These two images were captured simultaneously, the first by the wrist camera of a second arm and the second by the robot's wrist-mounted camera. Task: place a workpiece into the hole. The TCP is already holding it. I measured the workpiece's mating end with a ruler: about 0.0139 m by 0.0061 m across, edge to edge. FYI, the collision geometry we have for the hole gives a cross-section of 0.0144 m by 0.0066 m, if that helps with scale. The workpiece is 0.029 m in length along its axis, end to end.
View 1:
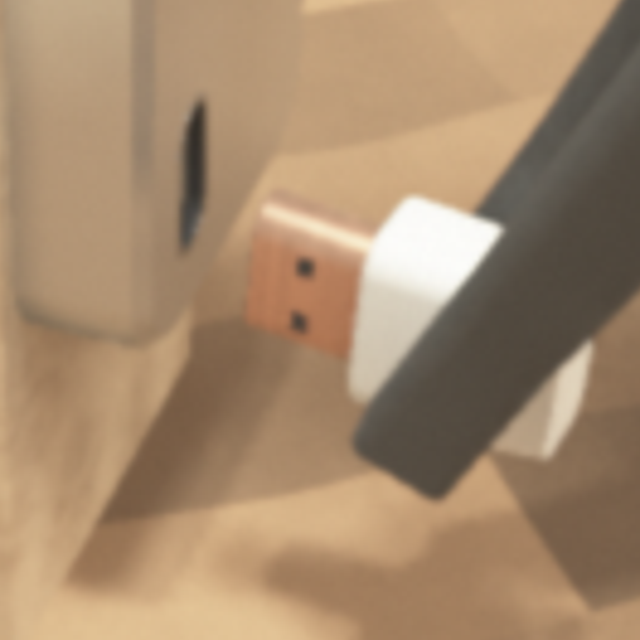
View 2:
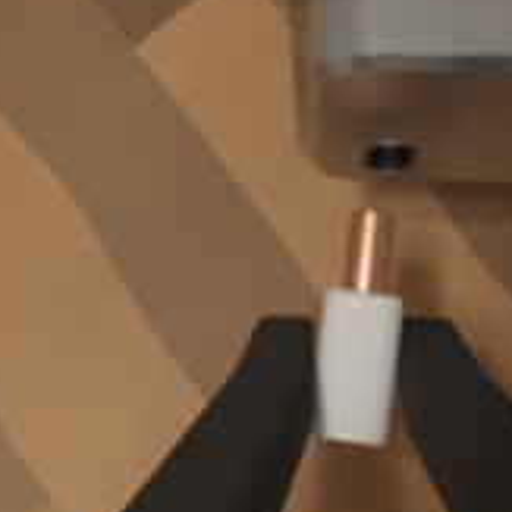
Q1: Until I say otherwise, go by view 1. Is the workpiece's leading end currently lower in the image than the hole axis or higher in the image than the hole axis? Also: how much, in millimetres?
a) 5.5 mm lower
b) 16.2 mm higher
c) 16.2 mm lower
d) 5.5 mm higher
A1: a

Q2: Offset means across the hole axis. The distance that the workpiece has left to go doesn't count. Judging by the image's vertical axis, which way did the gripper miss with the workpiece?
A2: Down

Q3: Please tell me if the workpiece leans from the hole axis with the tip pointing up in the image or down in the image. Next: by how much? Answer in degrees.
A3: up, 7°

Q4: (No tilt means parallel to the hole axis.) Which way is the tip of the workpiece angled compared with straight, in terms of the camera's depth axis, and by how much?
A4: Away from the camera, 3°

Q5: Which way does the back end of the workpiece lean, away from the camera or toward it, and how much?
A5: Toward the camera, 3 degrees.
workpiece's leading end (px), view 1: (262, 256)
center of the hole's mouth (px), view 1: (192, 176)
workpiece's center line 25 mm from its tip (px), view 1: (525, 351)
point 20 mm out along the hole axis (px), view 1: (411, 224)
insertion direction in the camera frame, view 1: [-0.96, -0.22, 0.20]
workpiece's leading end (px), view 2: (372, 217)
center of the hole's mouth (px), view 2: (389, 157)
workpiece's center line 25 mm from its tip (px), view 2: (351, 403)
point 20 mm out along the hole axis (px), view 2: (392, 304)
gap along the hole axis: 7.4 mm
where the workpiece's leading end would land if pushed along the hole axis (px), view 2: (371, 166)
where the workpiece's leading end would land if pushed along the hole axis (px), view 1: (183, 238)

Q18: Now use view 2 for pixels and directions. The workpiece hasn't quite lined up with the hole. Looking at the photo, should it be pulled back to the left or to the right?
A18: It should be pulled back to the right.
